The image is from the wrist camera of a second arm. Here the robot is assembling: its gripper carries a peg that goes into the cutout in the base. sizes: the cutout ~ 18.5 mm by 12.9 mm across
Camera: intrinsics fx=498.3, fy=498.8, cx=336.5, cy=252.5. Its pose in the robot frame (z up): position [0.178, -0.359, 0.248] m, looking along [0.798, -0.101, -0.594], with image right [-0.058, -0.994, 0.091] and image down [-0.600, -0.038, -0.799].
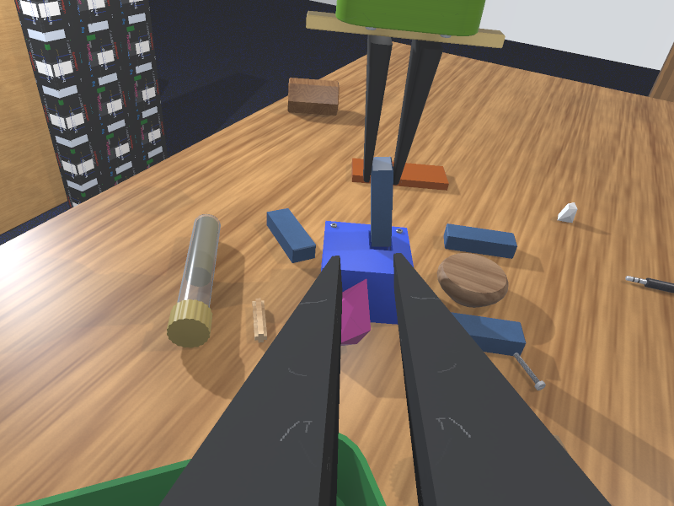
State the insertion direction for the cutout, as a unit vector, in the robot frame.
[0.00, 0.00, -1.00]
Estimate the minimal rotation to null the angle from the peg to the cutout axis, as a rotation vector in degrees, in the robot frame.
[8, 1, 0]
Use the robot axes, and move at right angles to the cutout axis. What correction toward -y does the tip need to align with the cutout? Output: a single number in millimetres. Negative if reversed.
0
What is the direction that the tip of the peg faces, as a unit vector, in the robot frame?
[0.01, -0.13, -0.99]
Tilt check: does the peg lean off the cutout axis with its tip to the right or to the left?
Right
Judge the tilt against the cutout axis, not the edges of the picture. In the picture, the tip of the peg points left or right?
right
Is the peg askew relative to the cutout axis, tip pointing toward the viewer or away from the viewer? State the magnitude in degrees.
Away, 2°
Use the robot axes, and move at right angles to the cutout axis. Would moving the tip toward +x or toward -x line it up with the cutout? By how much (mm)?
0 mm
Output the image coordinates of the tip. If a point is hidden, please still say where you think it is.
(380, 238)
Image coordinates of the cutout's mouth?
(380, 240)
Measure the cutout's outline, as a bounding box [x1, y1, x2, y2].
[369, 231, 391, 250]
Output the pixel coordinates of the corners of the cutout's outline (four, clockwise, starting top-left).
(369, 231), (389, 233), (391, 250), (370, 248)
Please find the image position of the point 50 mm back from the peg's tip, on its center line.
(381, 166)
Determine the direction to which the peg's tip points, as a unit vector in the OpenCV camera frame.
[0.04, 0.79, 0.61]
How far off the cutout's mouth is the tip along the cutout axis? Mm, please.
1 mm
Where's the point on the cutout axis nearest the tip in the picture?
(380, 239)
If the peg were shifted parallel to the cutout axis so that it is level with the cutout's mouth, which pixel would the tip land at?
(380, 240)
